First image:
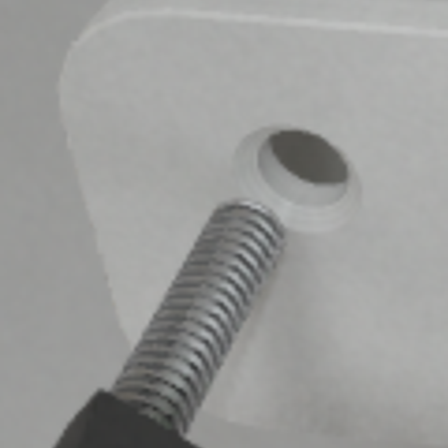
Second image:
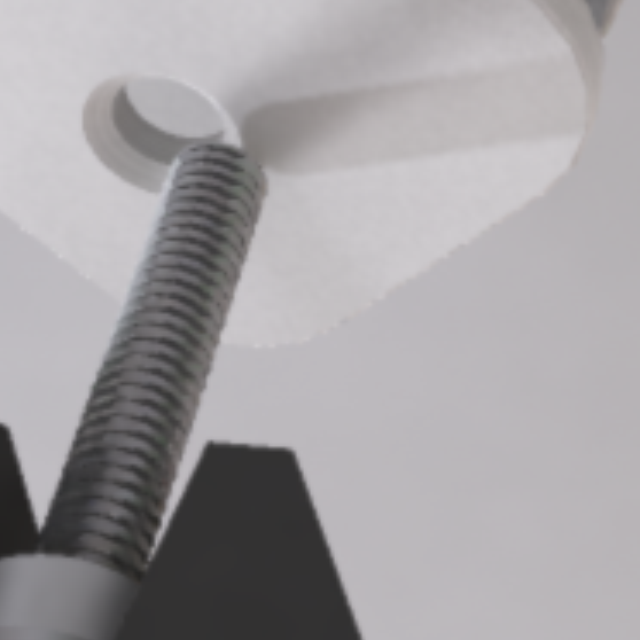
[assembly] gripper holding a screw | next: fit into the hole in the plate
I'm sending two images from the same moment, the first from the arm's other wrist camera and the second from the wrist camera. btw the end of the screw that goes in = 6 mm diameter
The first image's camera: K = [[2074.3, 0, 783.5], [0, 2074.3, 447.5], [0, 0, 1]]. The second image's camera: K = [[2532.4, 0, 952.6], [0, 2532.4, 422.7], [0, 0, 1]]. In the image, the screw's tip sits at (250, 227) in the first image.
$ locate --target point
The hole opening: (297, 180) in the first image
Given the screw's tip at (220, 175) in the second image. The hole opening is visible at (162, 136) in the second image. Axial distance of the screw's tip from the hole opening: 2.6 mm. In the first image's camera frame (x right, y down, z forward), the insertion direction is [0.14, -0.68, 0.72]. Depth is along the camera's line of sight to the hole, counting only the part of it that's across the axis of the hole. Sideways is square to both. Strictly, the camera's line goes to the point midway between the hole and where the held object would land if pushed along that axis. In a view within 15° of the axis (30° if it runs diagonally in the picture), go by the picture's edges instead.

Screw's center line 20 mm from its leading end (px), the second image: (145, 398)
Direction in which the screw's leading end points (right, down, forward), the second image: [0.01, -0.70, 0.71]
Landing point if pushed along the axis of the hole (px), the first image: (261, 206)
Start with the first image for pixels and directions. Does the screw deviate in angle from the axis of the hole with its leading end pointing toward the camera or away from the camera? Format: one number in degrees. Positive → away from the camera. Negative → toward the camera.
-2
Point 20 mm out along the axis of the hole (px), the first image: (207, 352)
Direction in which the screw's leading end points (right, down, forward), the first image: [0.17, -0.70, 0.70]
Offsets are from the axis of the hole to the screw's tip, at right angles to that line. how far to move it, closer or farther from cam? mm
closer, 4 mm
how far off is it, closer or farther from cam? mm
farther, 4 mm
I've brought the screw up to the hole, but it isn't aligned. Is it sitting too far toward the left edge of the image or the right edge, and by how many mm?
The left edge, 1 mm
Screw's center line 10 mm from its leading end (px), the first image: (202, 314)
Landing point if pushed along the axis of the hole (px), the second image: (231, 149)
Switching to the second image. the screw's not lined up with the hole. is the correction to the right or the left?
to the left
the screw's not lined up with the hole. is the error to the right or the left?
to the right
